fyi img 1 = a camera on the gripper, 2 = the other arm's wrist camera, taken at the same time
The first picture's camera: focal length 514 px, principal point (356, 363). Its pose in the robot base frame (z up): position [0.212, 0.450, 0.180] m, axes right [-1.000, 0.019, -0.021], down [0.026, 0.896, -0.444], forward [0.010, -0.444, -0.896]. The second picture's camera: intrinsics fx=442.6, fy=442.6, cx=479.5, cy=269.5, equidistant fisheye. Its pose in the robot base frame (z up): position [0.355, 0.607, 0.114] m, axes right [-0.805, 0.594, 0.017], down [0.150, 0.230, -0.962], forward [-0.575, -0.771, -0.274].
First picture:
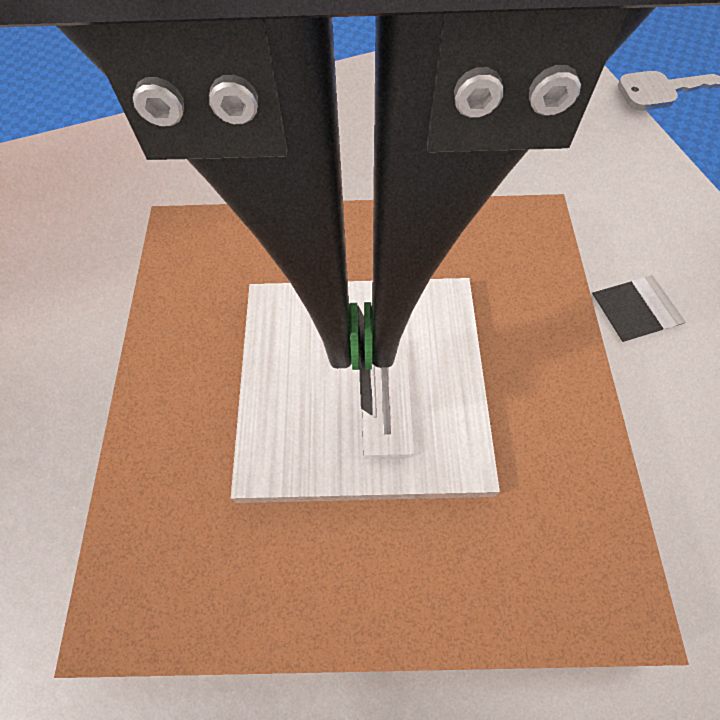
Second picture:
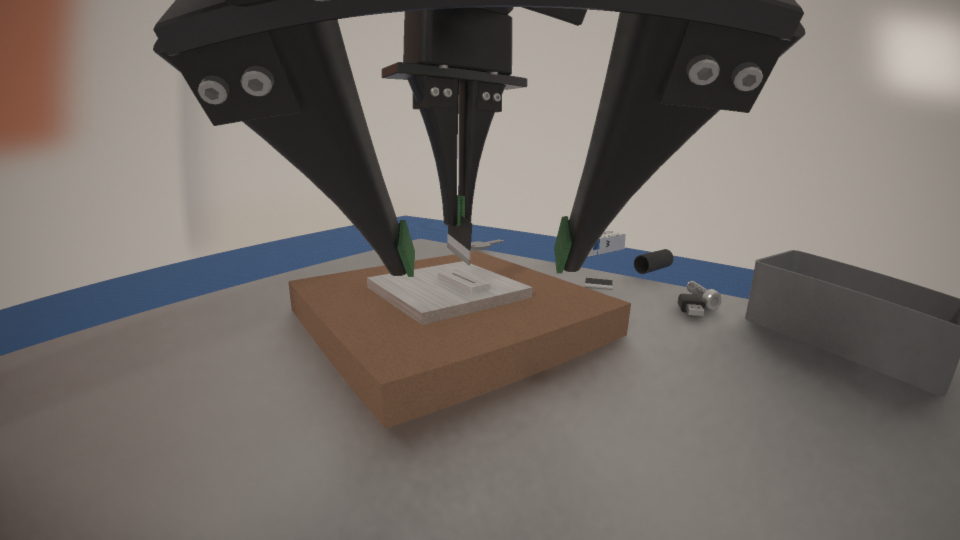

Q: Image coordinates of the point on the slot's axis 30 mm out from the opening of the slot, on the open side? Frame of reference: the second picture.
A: (463, 230)
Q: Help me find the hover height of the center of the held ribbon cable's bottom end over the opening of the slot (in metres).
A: 0.0145 m
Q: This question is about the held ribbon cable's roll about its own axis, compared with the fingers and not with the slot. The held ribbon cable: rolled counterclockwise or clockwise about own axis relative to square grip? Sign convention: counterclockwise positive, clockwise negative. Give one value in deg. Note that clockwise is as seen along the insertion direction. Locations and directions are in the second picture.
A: 1
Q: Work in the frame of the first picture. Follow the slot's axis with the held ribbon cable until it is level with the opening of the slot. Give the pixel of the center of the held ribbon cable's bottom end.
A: (373, 394)
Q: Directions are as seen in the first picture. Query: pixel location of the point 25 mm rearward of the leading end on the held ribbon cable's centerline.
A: (361, 358)
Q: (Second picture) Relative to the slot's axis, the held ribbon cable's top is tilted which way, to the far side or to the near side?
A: Near side
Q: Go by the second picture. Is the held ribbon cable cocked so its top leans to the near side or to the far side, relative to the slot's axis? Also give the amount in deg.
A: Near side, 17 deg
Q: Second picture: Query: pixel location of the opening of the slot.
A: (463, 277)
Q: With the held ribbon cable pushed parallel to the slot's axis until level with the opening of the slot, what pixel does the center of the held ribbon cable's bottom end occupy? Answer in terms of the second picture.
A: (458, 278)
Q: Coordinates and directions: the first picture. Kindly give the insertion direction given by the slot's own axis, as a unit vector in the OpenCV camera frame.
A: [0.02, 0.44, 0.90]
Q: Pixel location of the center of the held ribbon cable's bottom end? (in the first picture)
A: (373, 375)
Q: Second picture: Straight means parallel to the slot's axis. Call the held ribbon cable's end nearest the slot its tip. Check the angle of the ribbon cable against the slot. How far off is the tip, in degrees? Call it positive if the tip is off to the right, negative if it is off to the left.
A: -2°
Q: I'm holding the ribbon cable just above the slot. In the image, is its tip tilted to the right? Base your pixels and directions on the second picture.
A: No
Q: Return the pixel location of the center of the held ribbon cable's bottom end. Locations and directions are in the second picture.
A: (458, 256)
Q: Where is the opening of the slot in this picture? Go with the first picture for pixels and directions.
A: (385, 394)
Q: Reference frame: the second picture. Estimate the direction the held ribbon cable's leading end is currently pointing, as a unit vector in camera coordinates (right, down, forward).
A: [-0.07, 0.84, 0.55]
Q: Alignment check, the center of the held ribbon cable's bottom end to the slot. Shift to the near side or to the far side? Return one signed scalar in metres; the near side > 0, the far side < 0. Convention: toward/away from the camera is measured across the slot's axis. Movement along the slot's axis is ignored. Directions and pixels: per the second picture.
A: -0.0022
